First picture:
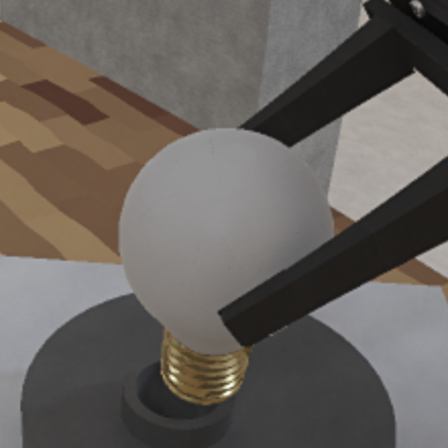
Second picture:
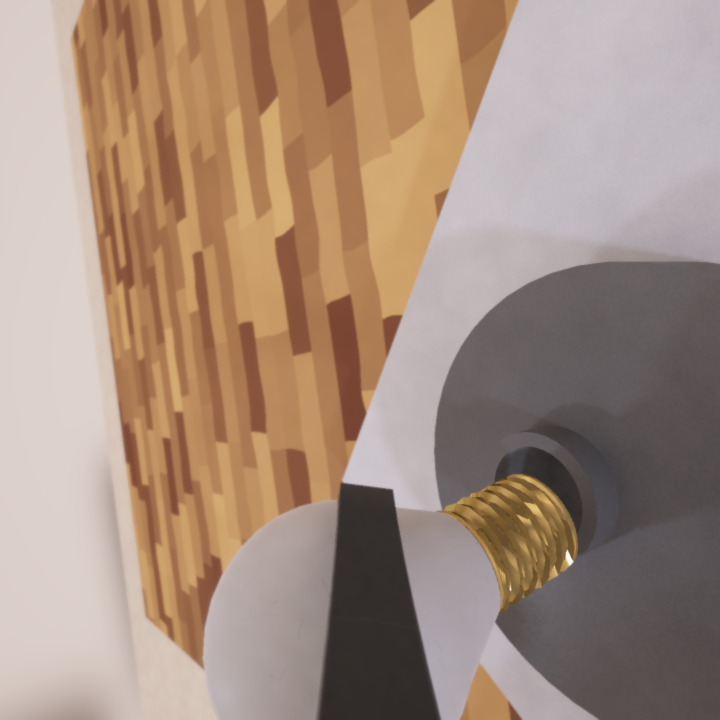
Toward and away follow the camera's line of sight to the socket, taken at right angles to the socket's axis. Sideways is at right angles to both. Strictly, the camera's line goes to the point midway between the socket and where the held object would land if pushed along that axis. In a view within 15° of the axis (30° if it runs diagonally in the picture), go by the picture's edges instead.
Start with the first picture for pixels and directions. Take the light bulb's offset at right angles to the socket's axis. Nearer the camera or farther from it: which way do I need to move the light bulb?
Nearer the camera.
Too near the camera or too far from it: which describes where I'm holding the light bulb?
Too far from it.
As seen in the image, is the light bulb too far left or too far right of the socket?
Too far right
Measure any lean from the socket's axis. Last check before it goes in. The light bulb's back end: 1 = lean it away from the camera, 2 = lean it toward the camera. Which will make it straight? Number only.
1
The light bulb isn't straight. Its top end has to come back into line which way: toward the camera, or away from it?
away
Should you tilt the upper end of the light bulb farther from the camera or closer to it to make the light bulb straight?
farther
